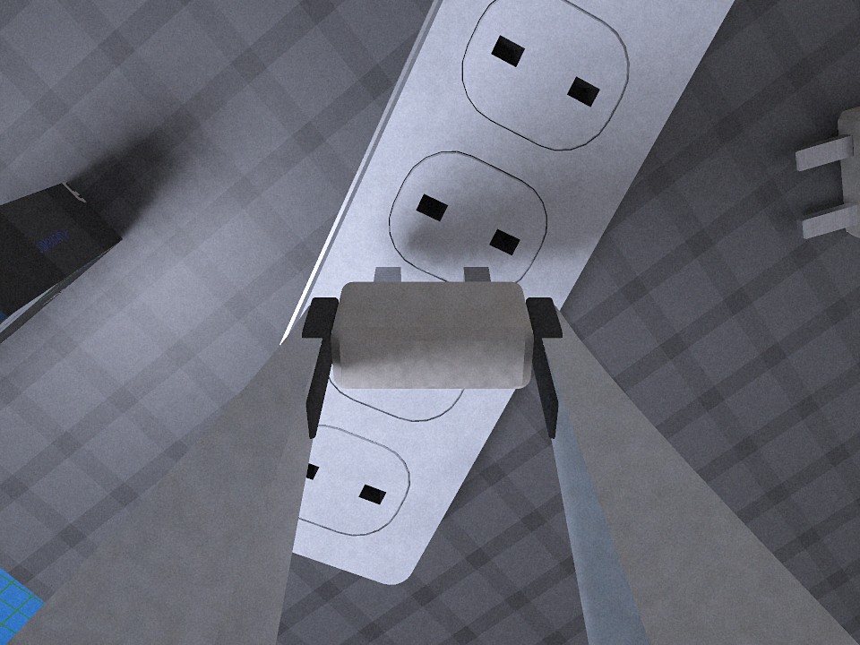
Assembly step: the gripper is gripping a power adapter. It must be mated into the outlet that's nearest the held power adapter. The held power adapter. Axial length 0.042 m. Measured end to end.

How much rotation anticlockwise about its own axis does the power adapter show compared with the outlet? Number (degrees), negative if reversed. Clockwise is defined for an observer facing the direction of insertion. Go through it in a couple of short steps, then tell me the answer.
Across its leading end, its midline runs from (376, 273) to (488, 273)
Matched to the outlet, that would run from (381, 250) to (481, 295)
So it's rolled about 26° anticlockwise
Answer: 26
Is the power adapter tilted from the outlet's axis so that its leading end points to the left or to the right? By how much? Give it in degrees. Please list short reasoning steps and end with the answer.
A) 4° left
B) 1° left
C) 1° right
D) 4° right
Leading end at (432, 273)
30 mm back along its center line: (432, 333)
If it were straight, that would be at (442, 311)
The difference has a component of 10.3 px to the left
At about 4.65 px/mm, that's 10.3 / 4.65 = 2.2 mm
Its tail end leans asin(2.2 / 30) = 4° that way, so its leading end points to the right
Answer: D
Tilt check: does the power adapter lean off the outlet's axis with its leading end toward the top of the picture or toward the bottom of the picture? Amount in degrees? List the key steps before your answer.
Leading end at (432, 273)
30 mm back along its center line: (432, 333)
If it were straight, that would be at (442, 311)
The difference has a component of 23.0 px toward the bottom of the picture
At about 4.39 px/mm, that's 23.0 / 4.39 = 5.2 mm
Its tail end leans asin(5.2 / 30) = 10° that way, so its leading end points toward the top of the picture
Answer: Up, 10°
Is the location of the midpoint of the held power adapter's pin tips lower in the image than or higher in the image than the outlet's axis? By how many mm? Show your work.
Leading end at (432, 273), outlet at (468, 225)
Gap along the axis ≈ 13.8 mm
Pushed straight in, it lands at (428, 259)
Its miss has a component of 33.7 px toward the bottom of the picture
Scale that way ≈ 3.64 px/mm
Offset = 33.7 / 3.64 = 9.3 mm
Answer: Lower, 9.3 mm
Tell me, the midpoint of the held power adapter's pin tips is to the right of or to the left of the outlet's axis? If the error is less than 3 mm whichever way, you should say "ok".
Left
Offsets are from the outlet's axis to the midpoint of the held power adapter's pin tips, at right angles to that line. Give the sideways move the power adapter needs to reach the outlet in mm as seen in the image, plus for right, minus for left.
+10.9 mm
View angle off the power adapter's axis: 26°
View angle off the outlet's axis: 14°
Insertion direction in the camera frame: [-0.07, -0.33, 0.94]
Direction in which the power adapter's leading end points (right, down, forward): [0.00, -0.49, 0.87]
